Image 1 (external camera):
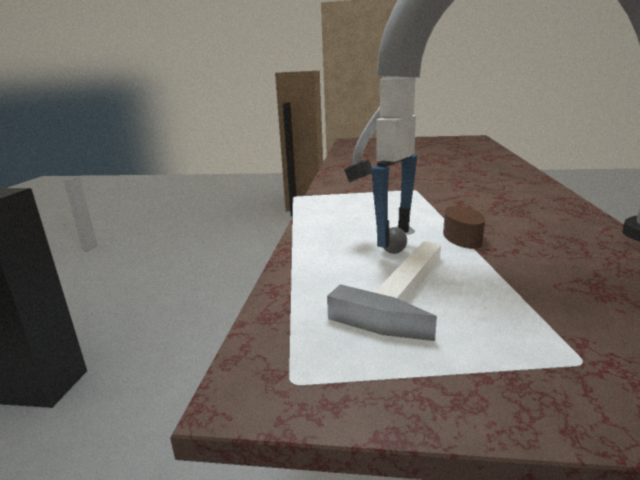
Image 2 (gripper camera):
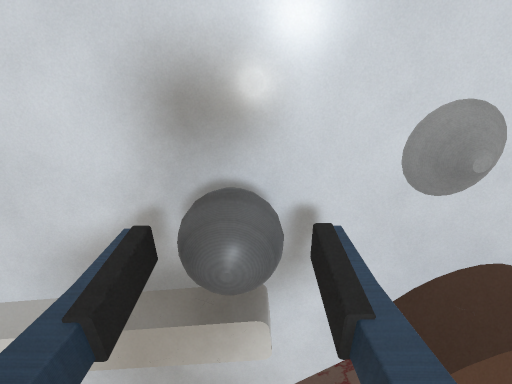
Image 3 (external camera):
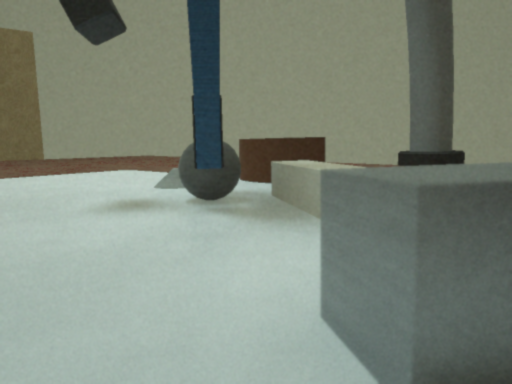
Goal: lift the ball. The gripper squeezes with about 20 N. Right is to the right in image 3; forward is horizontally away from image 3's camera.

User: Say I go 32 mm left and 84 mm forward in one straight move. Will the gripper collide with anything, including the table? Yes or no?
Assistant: Yes
